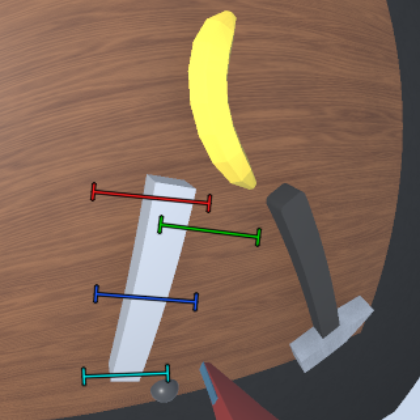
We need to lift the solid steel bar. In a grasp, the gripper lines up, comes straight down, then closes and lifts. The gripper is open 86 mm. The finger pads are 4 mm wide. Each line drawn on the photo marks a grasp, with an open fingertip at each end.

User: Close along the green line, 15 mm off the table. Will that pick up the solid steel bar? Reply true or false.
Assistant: false
